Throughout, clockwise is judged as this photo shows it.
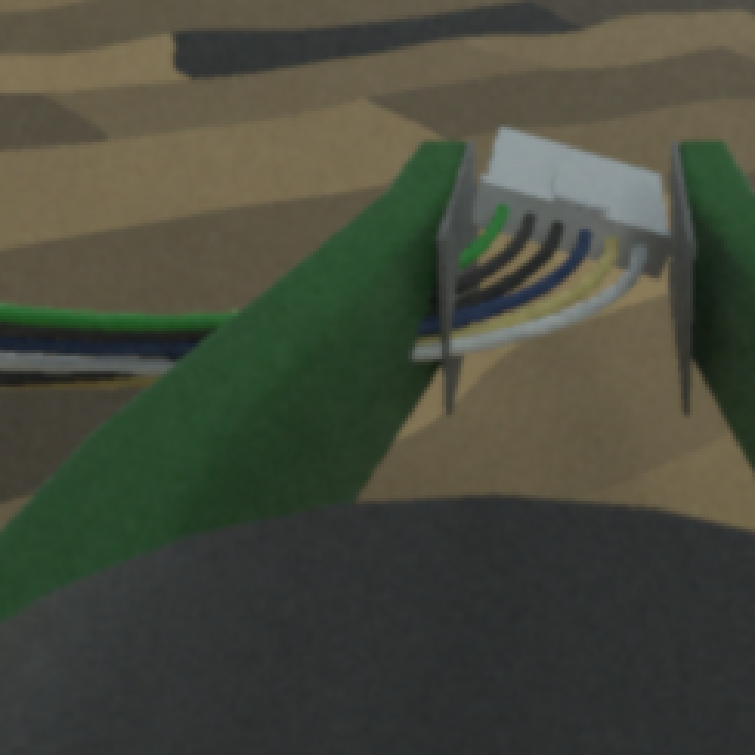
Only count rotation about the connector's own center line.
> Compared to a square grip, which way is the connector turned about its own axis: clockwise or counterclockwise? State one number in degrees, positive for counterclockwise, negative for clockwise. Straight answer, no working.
-18
